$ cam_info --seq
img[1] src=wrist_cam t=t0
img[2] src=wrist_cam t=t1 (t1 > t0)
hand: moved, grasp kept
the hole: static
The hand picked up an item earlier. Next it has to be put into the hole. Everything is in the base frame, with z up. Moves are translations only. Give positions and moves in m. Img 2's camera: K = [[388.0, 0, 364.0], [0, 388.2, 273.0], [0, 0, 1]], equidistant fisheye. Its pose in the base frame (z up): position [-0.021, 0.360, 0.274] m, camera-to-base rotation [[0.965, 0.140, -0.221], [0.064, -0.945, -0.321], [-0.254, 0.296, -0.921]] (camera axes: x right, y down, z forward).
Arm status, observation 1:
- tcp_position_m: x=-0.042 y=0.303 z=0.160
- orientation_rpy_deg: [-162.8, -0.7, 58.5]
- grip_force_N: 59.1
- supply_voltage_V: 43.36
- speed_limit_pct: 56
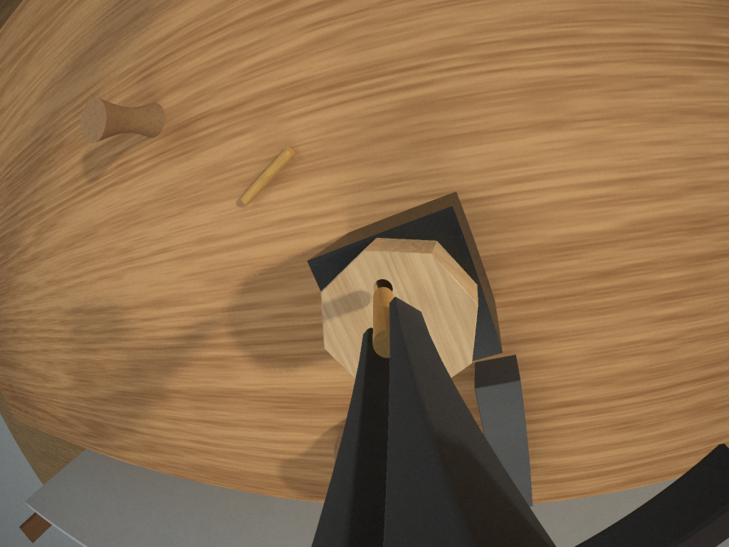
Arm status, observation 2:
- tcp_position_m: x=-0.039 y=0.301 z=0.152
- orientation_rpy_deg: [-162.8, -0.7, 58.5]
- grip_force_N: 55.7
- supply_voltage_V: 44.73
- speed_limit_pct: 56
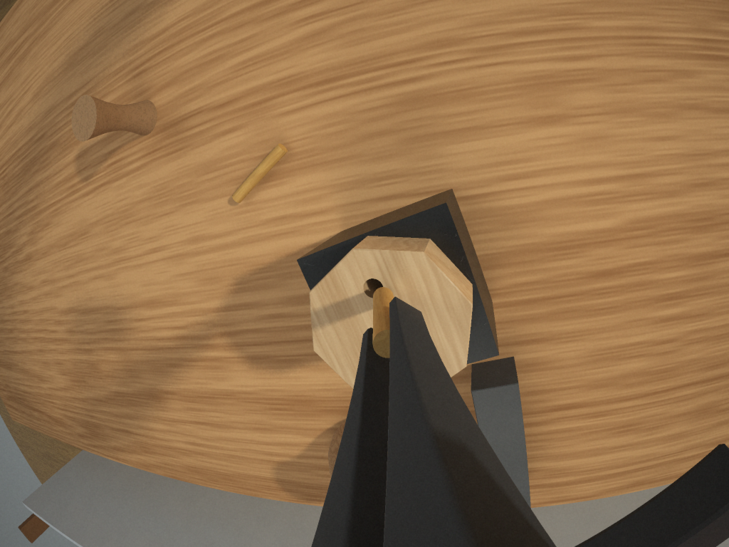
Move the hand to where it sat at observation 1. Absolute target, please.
x=-0.042 y=0.303 z=0.160
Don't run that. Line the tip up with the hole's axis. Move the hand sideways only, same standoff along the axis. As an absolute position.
x=-0.045 y=0.303 z=0.152
